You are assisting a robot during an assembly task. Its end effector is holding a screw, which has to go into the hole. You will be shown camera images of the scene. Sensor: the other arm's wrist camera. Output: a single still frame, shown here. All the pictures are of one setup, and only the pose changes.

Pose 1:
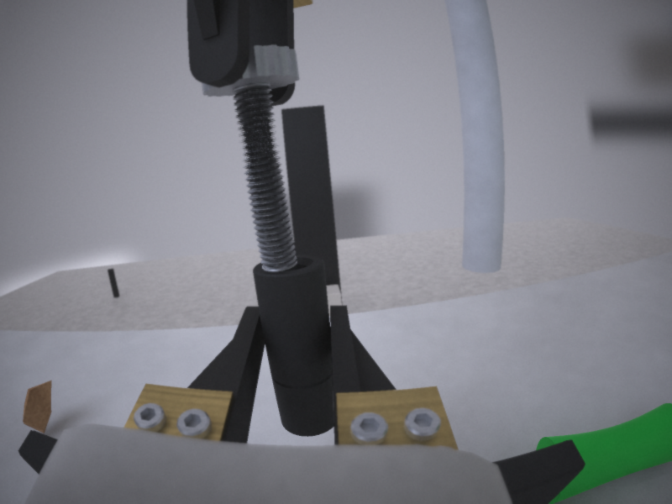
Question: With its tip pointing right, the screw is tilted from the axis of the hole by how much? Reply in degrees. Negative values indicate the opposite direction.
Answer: 3.3

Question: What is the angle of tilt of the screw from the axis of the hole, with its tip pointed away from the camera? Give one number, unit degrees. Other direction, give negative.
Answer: 6.6

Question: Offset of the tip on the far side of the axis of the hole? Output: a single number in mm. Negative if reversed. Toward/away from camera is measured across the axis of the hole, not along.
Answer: -2.7
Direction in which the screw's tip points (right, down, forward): [0.12, 0.93, 0.35]

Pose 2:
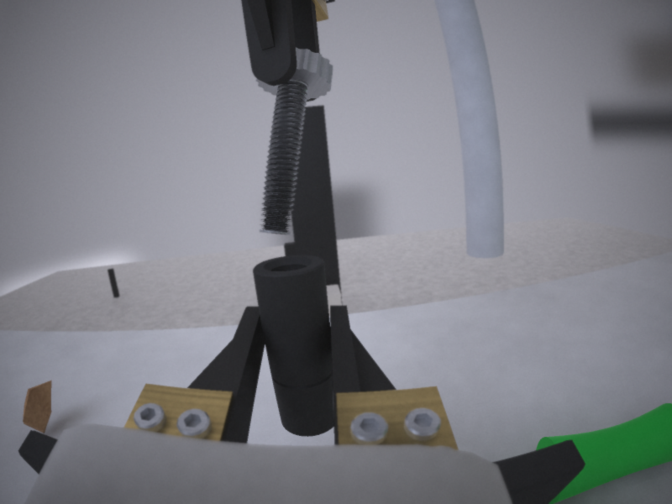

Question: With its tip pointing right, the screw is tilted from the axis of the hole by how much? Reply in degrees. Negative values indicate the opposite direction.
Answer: -12.1

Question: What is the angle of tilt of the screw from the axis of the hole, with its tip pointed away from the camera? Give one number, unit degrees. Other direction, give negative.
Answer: -9.5

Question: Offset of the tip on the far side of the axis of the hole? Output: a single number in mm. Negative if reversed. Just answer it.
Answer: 5.3
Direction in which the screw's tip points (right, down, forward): [-0.10, 0.99, 0.03]

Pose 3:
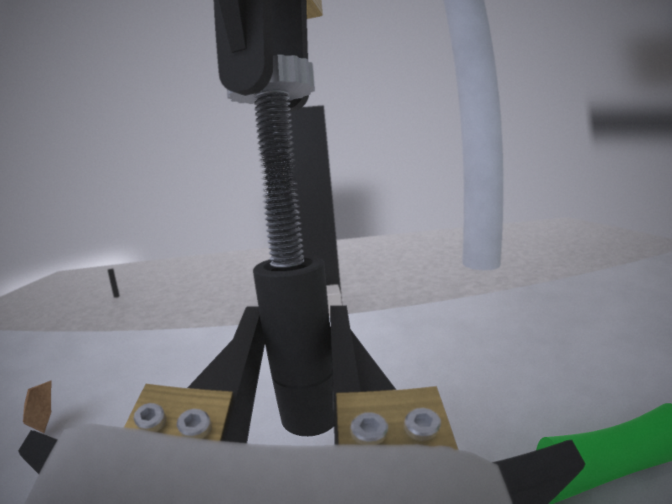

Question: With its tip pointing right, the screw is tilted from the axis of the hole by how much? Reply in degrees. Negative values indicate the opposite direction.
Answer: 0.0

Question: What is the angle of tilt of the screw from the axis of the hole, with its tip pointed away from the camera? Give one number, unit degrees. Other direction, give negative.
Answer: 0.0

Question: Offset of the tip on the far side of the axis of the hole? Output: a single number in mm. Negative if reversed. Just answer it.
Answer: 0.1
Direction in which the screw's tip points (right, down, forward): [0.08, 0.97, 0.23]

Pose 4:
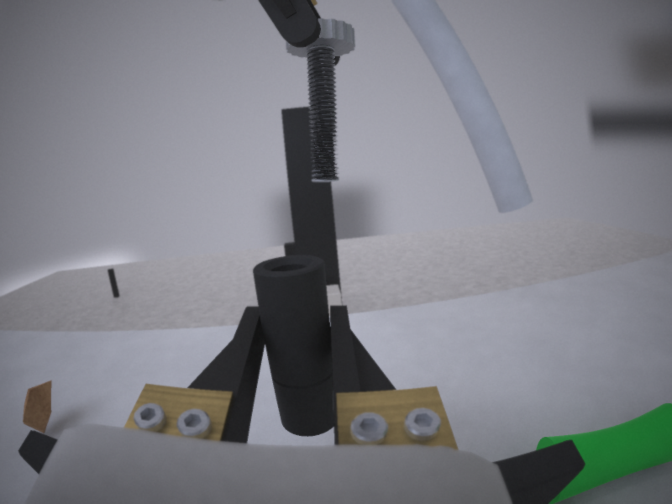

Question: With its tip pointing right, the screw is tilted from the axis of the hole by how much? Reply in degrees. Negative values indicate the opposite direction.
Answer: -2.3

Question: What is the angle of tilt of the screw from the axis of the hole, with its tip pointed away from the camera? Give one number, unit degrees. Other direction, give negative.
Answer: 3.1

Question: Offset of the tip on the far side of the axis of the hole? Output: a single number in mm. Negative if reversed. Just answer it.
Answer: 20.5
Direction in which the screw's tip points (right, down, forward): [0.04, 0.96, 0.28]

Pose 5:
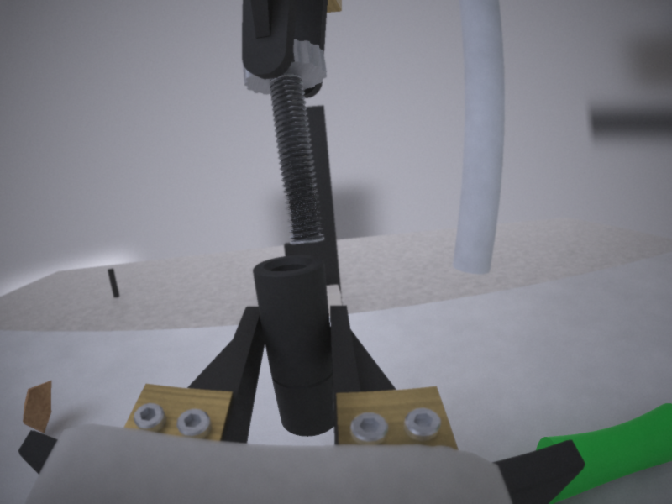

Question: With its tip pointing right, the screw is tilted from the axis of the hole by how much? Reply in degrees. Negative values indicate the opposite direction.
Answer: 2.4

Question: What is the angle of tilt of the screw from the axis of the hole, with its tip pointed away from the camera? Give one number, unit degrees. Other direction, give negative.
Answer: -6.5
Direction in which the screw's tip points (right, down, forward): [0.14, 0.98, 0.12]

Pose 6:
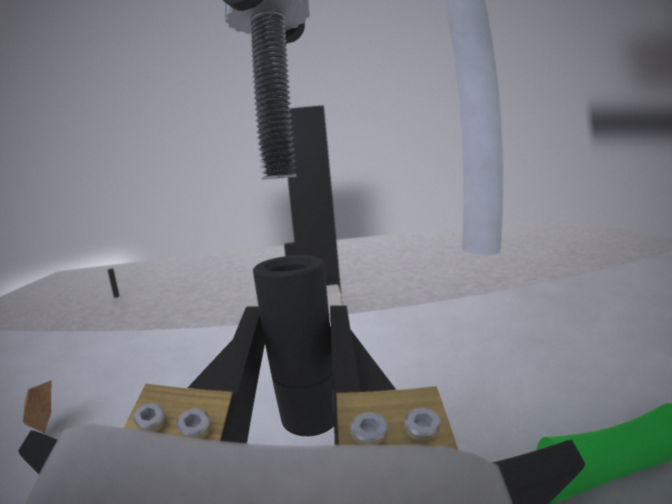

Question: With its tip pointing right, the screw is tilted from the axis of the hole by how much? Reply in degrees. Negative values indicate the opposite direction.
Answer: 0.0

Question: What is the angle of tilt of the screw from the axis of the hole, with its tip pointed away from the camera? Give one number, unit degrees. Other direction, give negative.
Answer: 0.0

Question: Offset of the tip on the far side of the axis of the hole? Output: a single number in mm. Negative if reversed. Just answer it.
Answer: 0.0
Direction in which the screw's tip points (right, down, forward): [0.08, 0.97, 0.23]

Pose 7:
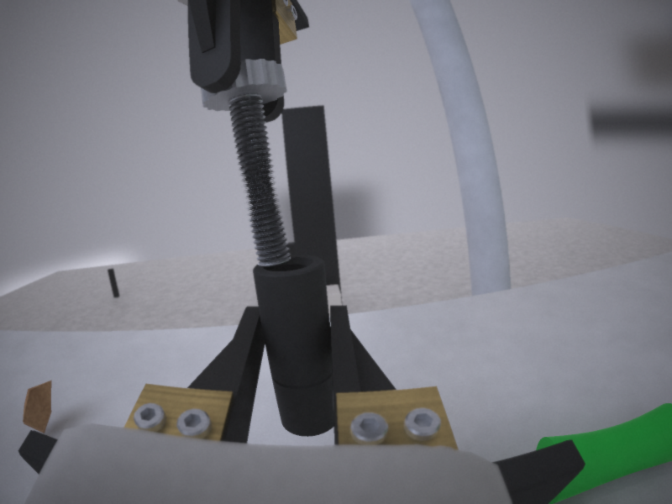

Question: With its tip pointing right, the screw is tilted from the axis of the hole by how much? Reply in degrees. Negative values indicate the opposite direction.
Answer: 4.7

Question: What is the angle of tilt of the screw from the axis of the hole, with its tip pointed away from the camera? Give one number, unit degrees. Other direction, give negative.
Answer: -2.0

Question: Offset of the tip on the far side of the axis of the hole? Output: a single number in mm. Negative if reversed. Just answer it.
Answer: 1.3
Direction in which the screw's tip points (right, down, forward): [0.17, 0.96, 0.21]

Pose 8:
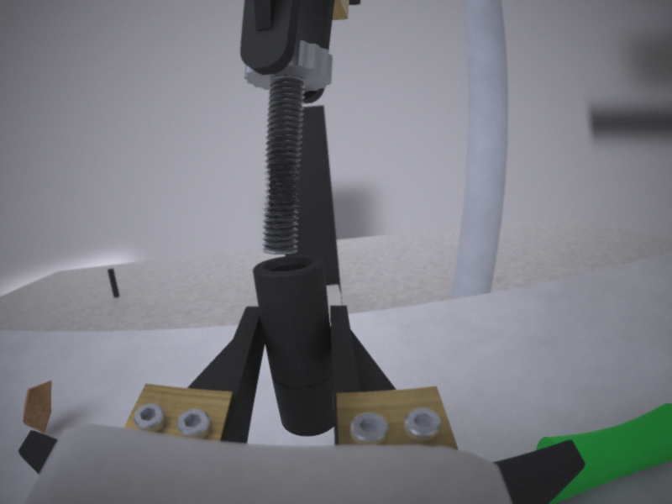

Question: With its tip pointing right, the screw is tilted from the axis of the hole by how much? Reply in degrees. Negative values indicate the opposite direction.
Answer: -7.9

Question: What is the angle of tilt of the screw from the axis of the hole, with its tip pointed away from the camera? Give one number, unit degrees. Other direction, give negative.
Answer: -2.2

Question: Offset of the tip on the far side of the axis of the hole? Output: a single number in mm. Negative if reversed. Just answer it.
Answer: -1.4
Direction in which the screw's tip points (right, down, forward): [-0.05, 0.98, 0.17]
